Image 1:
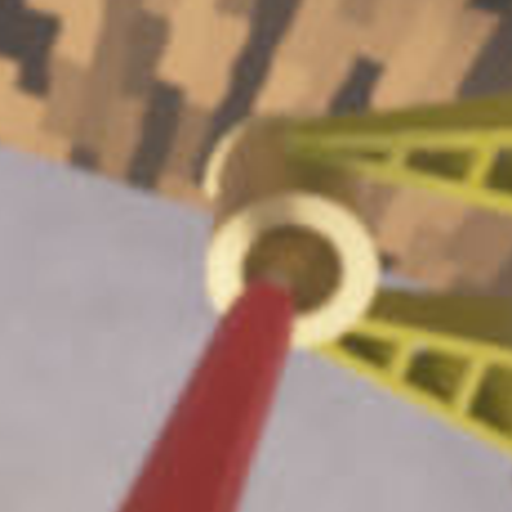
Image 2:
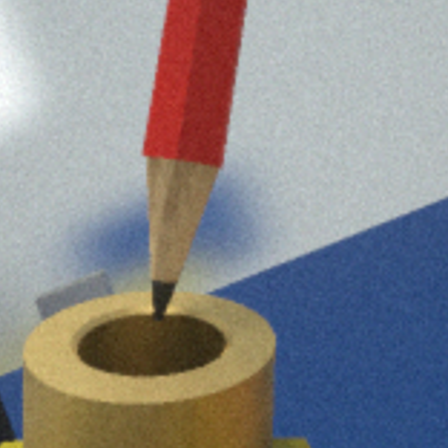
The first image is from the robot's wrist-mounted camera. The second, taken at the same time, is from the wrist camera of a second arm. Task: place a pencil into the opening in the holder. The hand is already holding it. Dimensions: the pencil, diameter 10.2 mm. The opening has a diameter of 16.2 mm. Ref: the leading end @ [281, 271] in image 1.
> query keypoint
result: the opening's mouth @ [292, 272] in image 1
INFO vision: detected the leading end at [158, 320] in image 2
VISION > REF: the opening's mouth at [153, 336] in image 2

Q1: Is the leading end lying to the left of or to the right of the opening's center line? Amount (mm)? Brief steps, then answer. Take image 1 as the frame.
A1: Leading end at [281, 271], opening at [292, 272]
Gap along the axis ≈ 1.0 mm
Pushed straight in, it lands at [281, 268]
Its miss has a component of 10.6 px to the left
Scale that way ≈ 6.23 px/mm
Offset = 10.6 / 6.23 = 1.7 mm
Final answer: 1.7 mm left
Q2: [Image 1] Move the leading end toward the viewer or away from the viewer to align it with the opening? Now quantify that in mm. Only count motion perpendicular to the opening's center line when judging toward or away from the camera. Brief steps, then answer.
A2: Image 1: leading end at [281, 271], opening at [292, 272]
Image 2: leading end at [158, 320], opening at [153, 336]
Let g be the gap along the axis, d the offset away from image 1's camera, and s the offset to the right in image 1
s ≈ -1.7 mm
In image 1 it looks -0.4 mm out along the axis: 0.49 g + 0.87 d + 0.01 s = -0.4
In image 2 it looks 1.7 mm out along the axis: 0.91 g - 0.11 d - 0.4 s = 1.7
Solving: g = 1.0 mm, d = -1.0 mm
Final answer: 1.0 mm away
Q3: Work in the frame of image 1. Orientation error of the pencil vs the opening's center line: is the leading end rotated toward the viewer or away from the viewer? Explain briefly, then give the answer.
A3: Leading end at [281, 271]
50 mm back along its center line: [219, 417]
If it were straight, that would be at [300, 497]
The difference has a component of 76.0 px toward the viewer
At about 7.66 px/mm, that's 76.0 / 7.66 = 9.9 mm
Its rear end leans asin(9.9 / 50) = 11° that way, so its leading end points away from the viewer
Final answer: Away
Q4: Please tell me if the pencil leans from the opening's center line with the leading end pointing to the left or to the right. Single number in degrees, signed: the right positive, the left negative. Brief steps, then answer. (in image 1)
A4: Leading end at [281, 271]
50 mm back along its center line: [219, 417]
If it were straight, that would be at [300, 497]
The difference has a component of 72.6 px to the left
At about 9.0 px/mm, that's 72.6 / 9.0 = 8.1 mm
Its rear end leans asin(8.1 / 50) = 9° that way, so its leading end points to the right
Final answer: +9
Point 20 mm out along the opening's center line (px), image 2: [155, 155]
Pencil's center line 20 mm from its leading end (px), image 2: [186, 144]
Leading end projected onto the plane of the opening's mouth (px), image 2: [158, 328]
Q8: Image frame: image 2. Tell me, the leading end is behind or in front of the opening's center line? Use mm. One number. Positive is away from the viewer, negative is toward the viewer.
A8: +1.9
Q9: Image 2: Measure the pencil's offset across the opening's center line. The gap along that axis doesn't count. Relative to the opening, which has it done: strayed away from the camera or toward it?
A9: away
